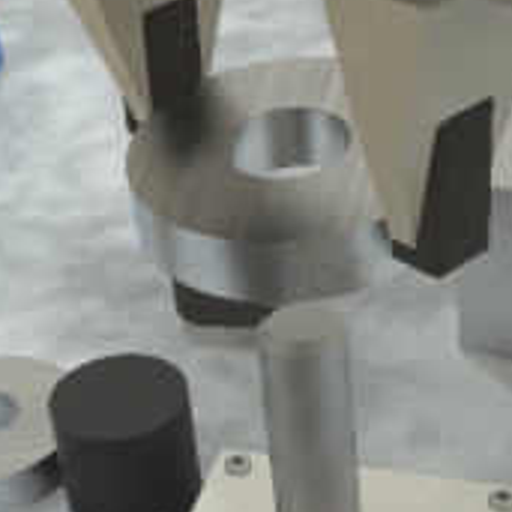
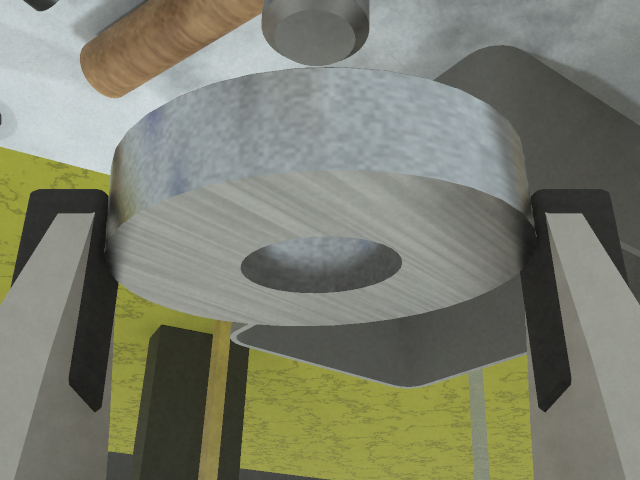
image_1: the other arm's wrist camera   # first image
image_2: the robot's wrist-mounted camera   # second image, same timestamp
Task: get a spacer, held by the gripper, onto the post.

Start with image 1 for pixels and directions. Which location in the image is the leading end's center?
[294, 201]
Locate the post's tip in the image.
[300, 321]
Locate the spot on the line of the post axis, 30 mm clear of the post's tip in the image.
[286, 166]
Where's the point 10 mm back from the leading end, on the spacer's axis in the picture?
[288, 149]
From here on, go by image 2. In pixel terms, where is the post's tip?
[314, 39]
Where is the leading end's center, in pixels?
[318, 183]
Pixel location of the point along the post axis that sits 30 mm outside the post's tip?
[305, 221]
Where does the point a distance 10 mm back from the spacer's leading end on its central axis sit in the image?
[321, 255]
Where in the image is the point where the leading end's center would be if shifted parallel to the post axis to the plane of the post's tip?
[324, 39]
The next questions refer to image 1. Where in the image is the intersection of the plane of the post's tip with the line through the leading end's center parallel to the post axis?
[306, 325]
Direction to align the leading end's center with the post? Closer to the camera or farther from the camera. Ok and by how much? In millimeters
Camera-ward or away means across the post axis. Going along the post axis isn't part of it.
farther, 1.1 mm
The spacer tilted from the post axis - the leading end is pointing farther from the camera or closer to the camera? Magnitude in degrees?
farther, 7°
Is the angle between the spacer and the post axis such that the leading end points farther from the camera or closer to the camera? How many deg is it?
farther, 7°
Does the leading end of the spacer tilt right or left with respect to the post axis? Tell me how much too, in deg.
right, 1°
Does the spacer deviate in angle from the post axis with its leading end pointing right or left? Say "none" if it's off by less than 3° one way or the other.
none
